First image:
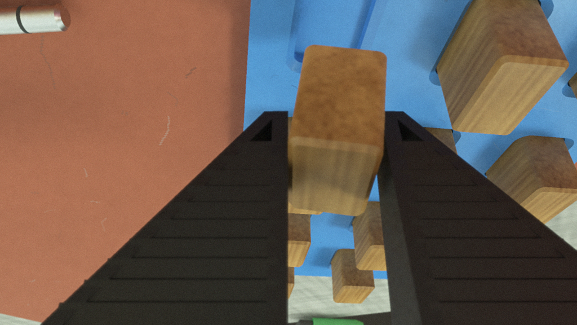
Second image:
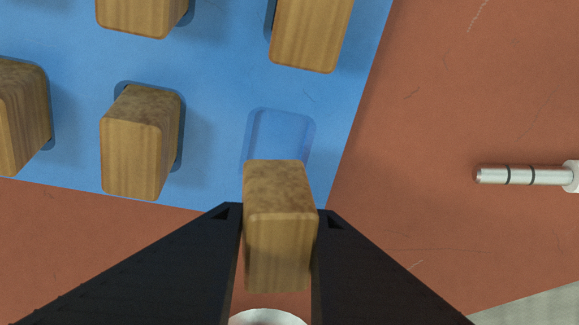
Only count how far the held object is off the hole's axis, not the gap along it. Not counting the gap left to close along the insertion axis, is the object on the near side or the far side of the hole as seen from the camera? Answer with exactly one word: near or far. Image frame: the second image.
far
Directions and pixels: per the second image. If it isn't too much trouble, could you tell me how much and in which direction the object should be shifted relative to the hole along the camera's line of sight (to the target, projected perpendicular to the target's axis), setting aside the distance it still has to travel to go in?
1 mm toward the camera
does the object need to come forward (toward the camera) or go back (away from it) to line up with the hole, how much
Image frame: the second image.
forward, 1 mm
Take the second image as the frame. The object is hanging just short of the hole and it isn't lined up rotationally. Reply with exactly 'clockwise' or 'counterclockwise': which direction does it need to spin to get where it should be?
clockwise
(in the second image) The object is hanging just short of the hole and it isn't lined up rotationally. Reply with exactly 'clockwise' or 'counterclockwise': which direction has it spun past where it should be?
counterclockwise
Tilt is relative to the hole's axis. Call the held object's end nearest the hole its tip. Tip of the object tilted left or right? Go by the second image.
Left
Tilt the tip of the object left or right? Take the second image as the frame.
Right
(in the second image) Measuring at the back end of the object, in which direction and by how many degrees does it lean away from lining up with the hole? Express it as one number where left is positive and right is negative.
-9°
